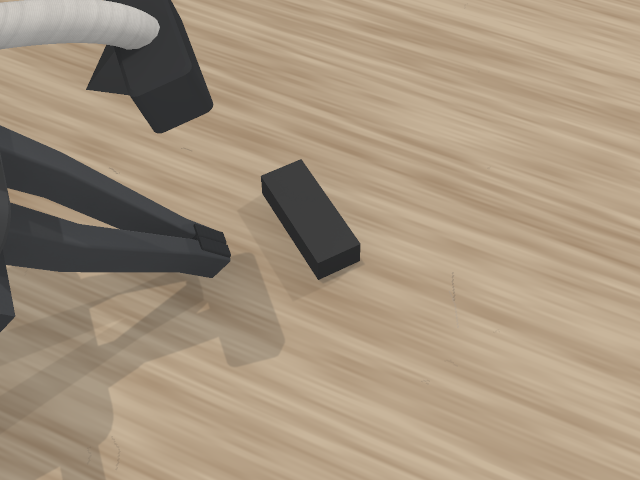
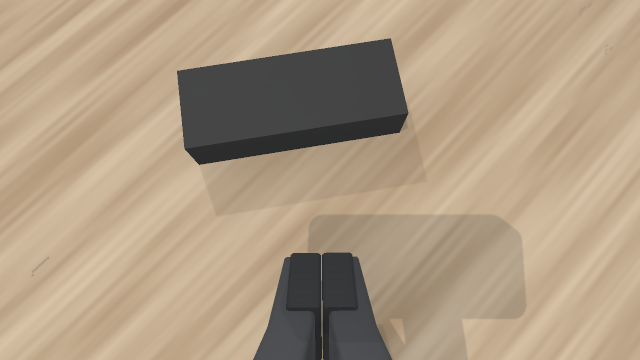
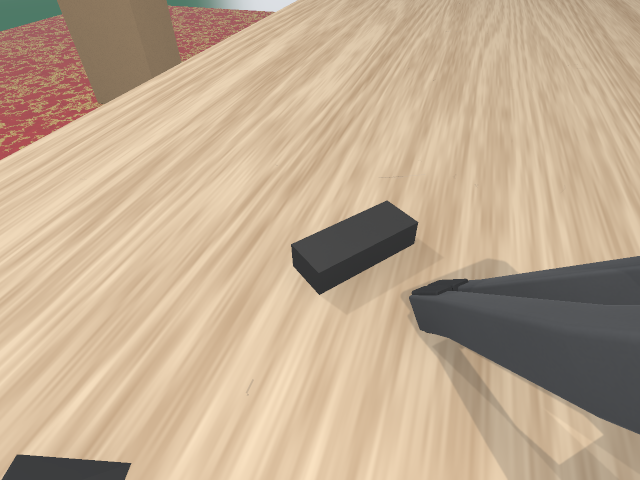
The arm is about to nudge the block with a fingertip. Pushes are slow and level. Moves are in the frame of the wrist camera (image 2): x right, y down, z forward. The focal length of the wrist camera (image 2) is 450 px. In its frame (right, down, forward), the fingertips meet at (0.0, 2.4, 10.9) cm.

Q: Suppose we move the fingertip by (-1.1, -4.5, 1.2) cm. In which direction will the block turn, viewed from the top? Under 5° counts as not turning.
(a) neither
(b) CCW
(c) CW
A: c

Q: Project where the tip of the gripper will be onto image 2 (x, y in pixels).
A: (278, 101)

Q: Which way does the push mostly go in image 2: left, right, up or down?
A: up

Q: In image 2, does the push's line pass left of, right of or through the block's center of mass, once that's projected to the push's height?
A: Left of it
